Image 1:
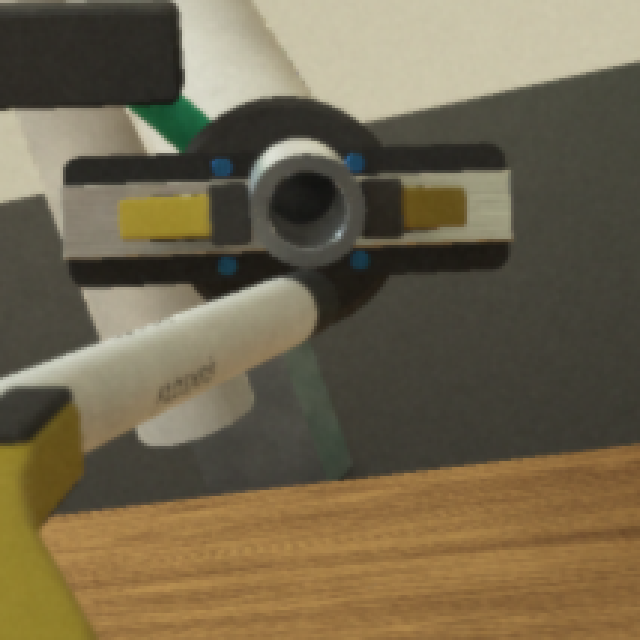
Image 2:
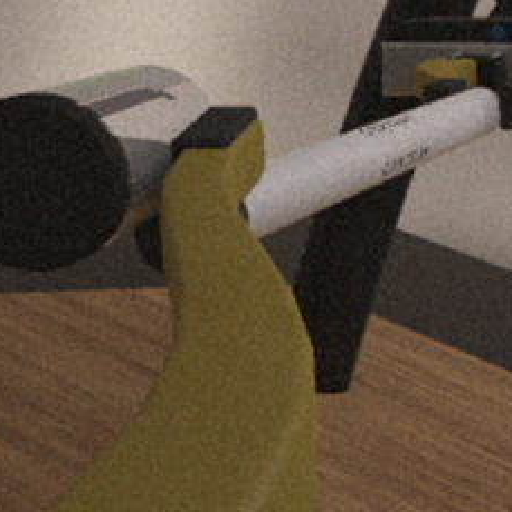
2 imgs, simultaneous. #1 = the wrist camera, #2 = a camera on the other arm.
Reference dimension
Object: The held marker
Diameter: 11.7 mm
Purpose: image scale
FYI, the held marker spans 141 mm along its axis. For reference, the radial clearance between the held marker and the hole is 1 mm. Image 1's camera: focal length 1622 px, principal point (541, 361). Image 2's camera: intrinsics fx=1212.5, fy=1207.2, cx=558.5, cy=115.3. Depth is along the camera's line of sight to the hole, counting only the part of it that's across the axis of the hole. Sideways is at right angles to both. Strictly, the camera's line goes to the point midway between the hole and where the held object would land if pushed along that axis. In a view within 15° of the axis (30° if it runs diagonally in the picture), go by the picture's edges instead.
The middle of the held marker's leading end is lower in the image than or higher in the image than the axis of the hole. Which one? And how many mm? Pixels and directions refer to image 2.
14.2 mm lower

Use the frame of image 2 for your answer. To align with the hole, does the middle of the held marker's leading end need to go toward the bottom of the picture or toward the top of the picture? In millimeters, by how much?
14.2 mm up

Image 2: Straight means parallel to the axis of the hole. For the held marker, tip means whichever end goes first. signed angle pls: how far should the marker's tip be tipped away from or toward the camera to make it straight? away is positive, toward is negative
-18°

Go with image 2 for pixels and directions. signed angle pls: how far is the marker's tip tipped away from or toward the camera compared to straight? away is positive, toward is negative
+18°
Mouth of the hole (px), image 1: (308, 210)
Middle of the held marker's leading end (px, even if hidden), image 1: (308, 301)
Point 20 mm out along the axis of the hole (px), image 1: (312, 223)
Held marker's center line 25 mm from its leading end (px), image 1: (262, 322)
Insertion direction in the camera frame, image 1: [-0.18, -0.20, 0.96]
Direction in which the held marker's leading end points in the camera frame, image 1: [0.17, -0.17, 0.97]
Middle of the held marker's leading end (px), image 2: (162, 238)
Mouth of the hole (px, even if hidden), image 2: (149, 134)
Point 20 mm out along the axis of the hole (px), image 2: (188, 117)
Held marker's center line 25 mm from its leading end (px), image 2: (255, 201)
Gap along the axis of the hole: 1.8 mm
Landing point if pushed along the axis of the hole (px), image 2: (158, 241)
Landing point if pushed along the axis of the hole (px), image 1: (308, 300)

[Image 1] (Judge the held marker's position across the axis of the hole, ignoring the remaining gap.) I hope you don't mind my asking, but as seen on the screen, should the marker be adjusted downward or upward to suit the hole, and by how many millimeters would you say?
Upward, 16.0 mm

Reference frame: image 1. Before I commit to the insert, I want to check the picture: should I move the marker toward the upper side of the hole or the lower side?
Move it toward the upper side in the picture.
